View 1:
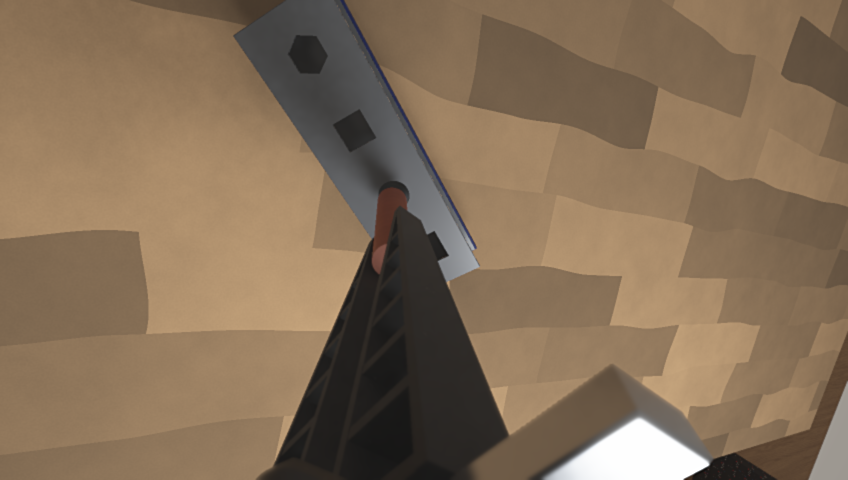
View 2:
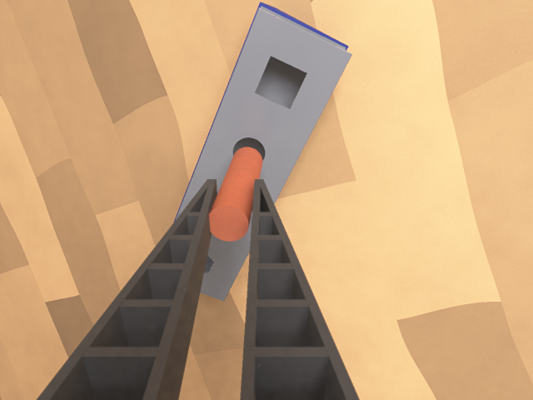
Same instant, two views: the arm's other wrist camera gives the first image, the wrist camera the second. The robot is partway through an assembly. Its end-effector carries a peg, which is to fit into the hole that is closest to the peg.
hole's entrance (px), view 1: (393, 195)
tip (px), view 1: (392, 201)
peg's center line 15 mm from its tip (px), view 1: (392, 212)
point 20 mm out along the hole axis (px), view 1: (392, 210)
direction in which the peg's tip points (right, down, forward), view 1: [-0.07, -0.45, 0.89]
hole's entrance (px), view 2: (249, 153)
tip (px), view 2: (247, 161)
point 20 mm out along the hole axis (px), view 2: (245, 168)
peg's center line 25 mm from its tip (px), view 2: (241, 182)
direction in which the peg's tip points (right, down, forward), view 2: [0.07, -0.45, 0.89]
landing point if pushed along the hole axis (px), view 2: (248, 154)
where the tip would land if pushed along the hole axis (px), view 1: (392, 194)
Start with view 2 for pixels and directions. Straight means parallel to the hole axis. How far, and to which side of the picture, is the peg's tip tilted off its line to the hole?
2° to the right
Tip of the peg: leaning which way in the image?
Right
